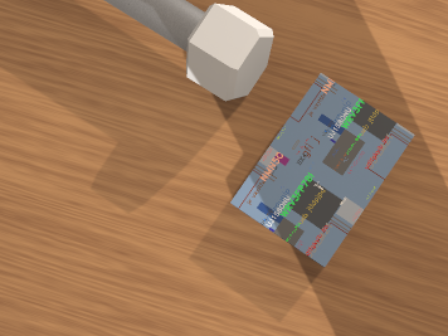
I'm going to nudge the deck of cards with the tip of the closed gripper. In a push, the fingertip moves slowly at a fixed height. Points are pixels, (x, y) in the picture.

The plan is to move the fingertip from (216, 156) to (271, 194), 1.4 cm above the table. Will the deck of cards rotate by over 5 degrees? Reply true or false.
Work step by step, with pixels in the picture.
In the picture, it goes mostly right.
The center of mass is at (322, 171).
The push's line passes below the center of mass.
Pushing right, below the center of mass, turns it counterclockwise.
Answer: true
